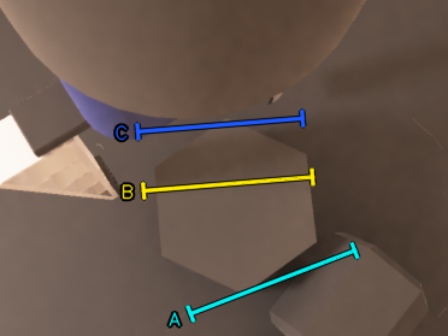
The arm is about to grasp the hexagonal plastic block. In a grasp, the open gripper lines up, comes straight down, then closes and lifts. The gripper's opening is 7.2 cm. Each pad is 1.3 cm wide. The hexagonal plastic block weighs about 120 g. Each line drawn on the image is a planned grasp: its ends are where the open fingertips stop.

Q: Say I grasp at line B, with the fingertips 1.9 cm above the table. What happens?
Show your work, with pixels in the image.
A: Open fingertips: [143, 190] and [312, 177]
Way in: clear.
The fingers overlap it by 2.2 cm from their tips.
Width at the pads: 5.9 cm
Once gripped, the pads press on it head-on.
Weight: about 120 g
Center of mass: [231, 210], 1.2 cm horizontally from the middle of where it's gripped
The pads can hold that.
Answer: It's held firmly, and lifts cleanly.
